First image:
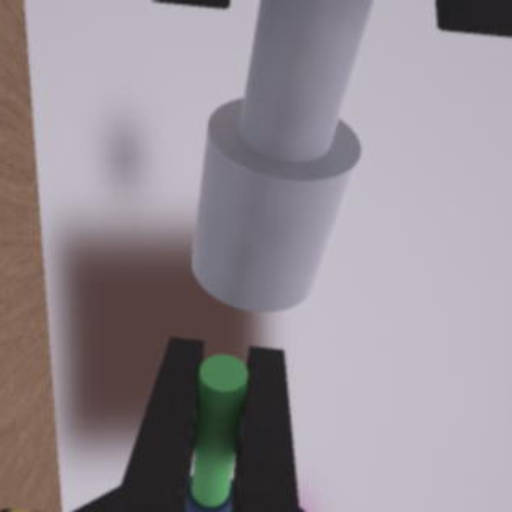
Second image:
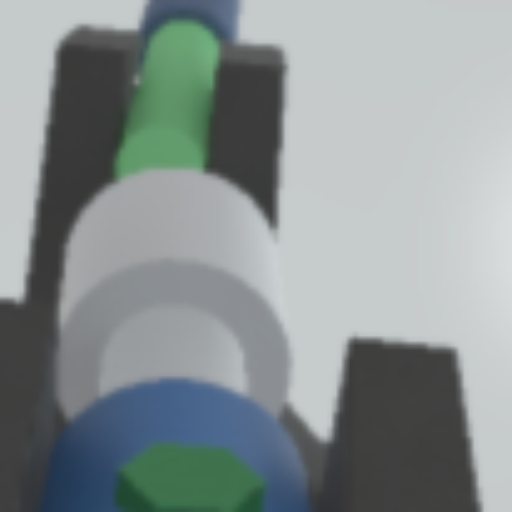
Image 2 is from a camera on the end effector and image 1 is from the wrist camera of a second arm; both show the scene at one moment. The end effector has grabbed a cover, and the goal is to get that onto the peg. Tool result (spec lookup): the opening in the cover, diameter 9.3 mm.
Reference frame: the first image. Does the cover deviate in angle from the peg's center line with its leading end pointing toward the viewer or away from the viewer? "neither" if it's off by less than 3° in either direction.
neither
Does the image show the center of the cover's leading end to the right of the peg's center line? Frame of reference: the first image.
yes
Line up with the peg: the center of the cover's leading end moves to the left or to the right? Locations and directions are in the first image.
left
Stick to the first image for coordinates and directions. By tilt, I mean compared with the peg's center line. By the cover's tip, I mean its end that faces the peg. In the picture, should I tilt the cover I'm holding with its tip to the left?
No
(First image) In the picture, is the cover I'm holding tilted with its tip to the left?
Yes
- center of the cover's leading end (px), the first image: (253, 268)
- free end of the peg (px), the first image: (223, 372)
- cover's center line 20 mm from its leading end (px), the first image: (284, 138)
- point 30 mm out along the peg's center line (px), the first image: (239, 231)
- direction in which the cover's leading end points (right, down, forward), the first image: [-0.11, 0.61, 0.79]
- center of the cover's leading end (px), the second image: (171, 267)
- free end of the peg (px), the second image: (160, 168)
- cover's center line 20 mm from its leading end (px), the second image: (172, 368)
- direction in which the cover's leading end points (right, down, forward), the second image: [-0.01, -0.47, 0.88]
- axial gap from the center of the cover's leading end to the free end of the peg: 24 mm
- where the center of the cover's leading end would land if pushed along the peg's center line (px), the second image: (186, 177)
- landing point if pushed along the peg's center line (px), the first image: (238, 376)
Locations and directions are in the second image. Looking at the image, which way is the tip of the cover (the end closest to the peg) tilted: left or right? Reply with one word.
left
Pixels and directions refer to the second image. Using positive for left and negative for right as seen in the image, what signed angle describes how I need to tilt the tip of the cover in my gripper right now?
-4°
